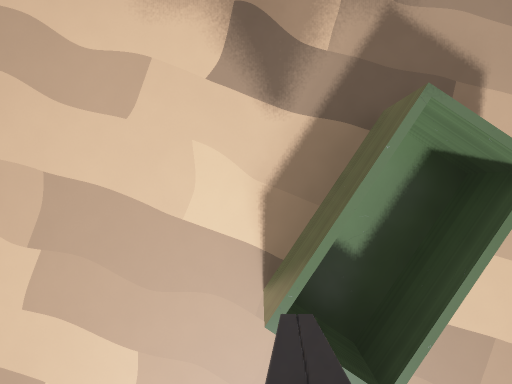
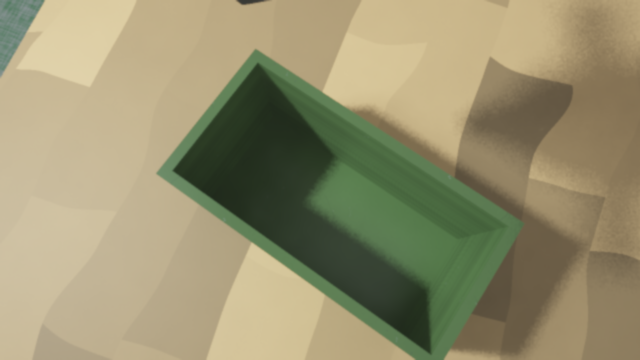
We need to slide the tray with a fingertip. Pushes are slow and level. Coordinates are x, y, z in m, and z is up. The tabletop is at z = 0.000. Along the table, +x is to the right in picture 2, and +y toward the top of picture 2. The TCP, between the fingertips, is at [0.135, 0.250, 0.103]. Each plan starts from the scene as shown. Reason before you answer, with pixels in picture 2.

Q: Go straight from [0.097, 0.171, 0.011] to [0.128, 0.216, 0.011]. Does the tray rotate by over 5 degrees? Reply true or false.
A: Center of mass: [334, 212]
Path: [203, 290] to [279, 186]
Looking along the push, its line passes 0.028 m left of the center of mass.
Pushing on the left turns it clockwise.
Answer: true

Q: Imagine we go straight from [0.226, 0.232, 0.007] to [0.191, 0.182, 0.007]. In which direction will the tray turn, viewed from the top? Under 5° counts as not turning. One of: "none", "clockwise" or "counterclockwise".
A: Center of mass: [334, 212]
Path: [487, 155] to [419, 263]
Looking along the push, its line passes 0.043 m left of the center of mass.
Pushing on the left turns it clockwise.
Answer: clockwise
